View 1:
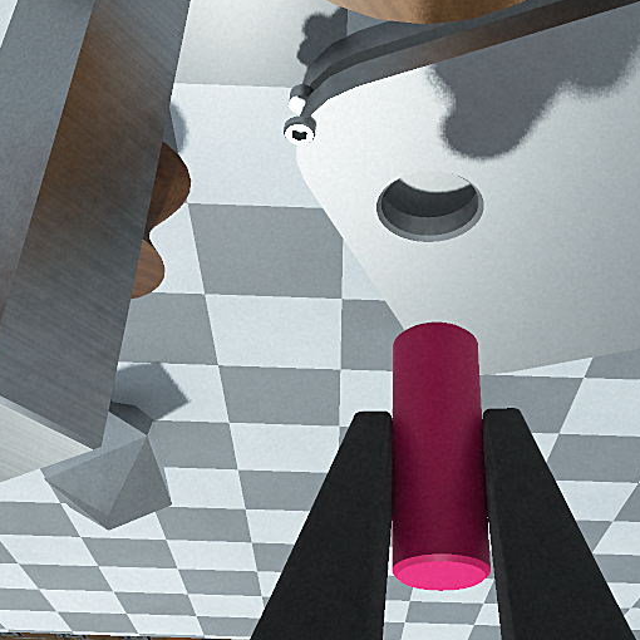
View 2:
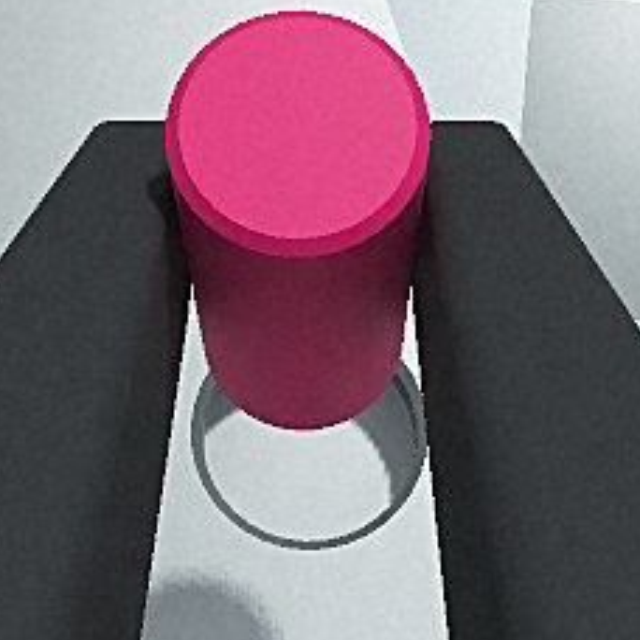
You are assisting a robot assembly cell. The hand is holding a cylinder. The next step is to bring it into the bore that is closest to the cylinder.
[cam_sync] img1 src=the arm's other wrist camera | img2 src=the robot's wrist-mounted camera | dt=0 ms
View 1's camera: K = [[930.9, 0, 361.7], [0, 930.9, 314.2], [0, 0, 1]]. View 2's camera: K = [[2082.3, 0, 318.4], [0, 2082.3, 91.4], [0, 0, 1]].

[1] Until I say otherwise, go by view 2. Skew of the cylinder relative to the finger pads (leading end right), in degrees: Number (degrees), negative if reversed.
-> 0
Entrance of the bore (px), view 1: (429, 208)
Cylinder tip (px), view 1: (435, 343)
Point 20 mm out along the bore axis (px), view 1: (431, 284)
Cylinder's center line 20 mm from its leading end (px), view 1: (437, 438)
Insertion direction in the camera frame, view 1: [0.02, -0.82, 0.57]
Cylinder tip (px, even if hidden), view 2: (303, 334)
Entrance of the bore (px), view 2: (309, 430)
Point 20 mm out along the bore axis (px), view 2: (308, 375)
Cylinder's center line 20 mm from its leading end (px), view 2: (301, 256)
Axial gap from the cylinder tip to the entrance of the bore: 34 mm
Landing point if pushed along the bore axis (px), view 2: (305, 433)
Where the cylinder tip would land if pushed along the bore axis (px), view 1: (431, 207)
